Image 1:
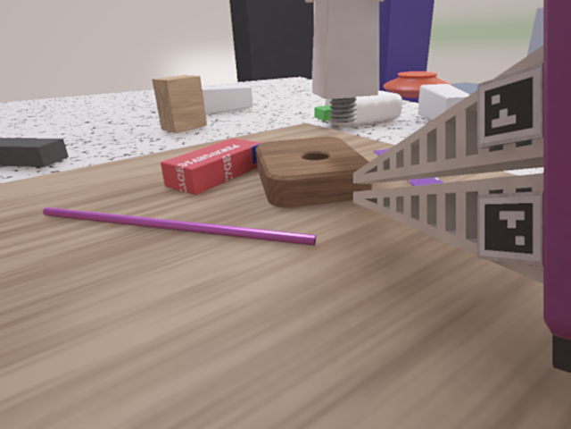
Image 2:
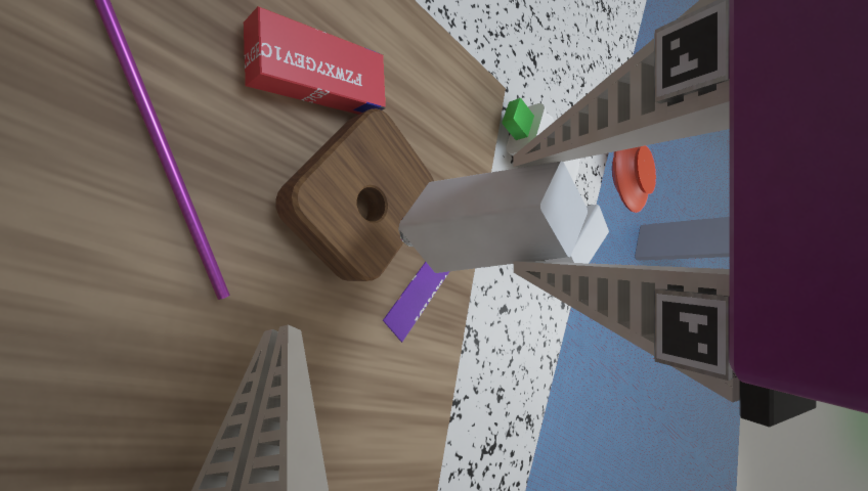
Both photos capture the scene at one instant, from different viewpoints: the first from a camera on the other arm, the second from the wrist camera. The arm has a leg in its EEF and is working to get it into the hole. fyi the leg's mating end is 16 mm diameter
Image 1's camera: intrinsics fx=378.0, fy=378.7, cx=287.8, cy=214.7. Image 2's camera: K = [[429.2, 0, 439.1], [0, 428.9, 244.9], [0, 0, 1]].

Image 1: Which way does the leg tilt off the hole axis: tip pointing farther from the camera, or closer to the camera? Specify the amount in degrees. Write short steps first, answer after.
If it were straight, the leg would be seen about 78° from end-on
It's seen about 79° from end-on
Its tail end leans 79 - 78 = 1° farther from the camera, so its tip points closer to the camera
Answer: closer, 1 degree

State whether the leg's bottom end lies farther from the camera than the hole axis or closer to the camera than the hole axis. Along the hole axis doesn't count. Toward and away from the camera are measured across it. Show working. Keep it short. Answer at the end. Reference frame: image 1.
Image 1: tip at [342, 122], hole at [315, 155]
Image 2: tip at [410, 230], hole at [372, 204]
Let g be the gap along the axis, d the offset away from image 1's camera, and s the offset to the right in image 1
s ≈ 16.3 mm
In image 1 it looks 18.8 mm out along the axis: 0.96 g + 0.29 d - 0.01 s = 18.8
In image 2 it looks 14.5 mm out along the axis: 0.61 g + 0.76 d + 0.22 s = 14.5
Solving: g = 20.3 mm, d = -2.0 mm
Answer: closer
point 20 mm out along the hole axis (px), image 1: [314, 122]
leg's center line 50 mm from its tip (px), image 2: [495, 218]
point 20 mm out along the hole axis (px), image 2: [398, 198]
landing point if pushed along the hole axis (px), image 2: [384, 234]
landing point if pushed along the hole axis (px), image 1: [342, 156]

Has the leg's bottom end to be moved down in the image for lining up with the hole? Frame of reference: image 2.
no

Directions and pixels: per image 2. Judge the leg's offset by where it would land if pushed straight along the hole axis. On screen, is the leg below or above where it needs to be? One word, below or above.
below
